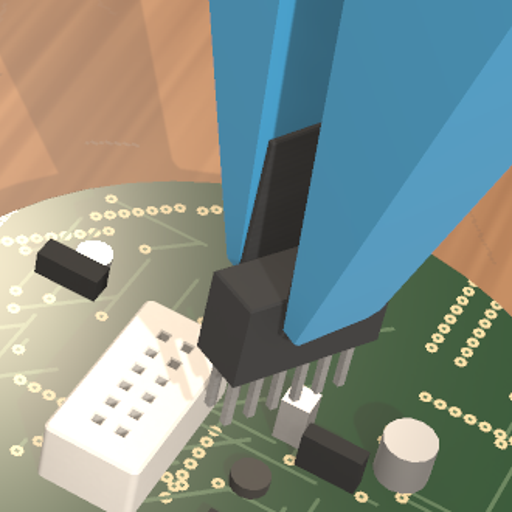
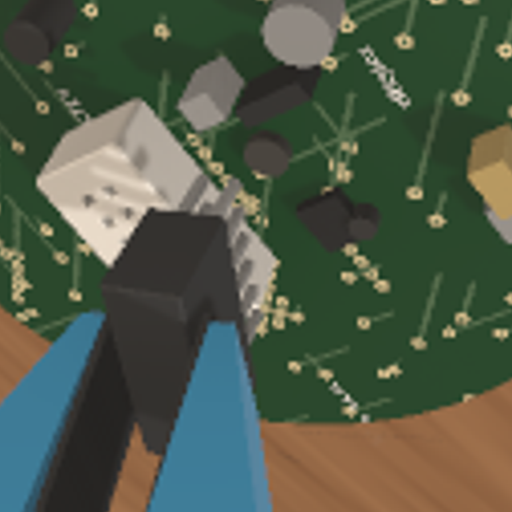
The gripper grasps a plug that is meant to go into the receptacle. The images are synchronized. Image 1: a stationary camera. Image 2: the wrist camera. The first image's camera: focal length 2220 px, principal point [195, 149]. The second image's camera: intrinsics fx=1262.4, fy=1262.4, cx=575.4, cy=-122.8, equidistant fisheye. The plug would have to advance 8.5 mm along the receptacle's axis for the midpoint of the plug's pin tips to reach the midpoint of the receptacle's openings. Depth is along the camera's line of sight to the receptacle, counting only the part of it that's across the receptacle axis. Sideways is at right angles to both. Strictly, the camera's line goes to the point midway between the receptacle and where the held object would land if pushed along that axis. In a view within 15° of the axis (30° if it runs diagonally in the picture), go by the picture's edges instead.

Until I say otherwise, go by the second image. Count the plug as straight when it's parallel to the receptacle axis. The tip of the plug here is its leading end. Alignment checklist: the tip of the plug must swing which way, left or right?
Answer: left
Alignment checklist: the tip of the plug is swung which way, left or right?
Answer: right
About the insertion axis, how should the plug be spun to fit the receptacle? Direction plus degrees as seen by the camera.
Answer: CCW 30°
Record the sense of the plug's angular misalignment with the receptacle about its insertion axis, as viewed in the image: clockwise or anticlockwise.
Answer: clockwise
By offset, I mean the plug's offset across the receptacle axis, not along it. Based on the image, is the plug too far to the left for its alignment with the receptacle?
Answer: No
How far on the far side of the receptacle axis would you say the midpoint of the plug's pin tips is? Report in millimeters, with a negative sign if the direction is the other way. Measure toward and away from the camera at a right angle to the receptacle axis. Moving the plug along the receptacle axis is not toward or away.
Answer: -14.9
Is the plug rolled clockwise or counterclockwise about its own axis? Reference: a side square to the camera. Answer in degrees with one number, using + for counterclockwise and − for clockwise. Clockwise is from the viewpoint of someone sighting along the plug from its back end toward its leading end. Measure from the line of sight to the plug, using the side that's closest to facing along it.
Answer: 29
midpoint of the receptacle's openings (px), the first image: [143, 382]
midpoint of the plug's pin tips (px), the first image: [274, 393]
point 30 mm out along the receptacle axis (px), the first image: [177, 217]
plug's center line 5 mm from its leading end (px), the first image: [282, 364]
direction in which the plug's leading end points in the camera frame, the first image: [-0.17, 0.78, 0.60]
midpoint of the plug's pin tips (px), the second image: [231, 247]
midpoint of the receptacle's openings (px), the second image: [146, 250]
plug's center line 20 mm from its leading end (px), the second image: [164, 375]
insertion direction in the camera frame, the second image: [0.04, -0.42, 0.91]
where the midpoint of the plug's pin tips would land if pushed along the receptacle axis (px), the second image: [251, 198]
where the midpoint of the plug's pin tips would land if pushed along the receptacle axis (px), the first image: [263, 436]
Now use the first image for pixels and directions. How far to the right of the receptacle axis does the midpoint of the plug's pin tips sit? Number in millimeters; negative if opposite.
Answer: 16.6
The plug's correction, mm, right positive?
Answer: -16.6 mm
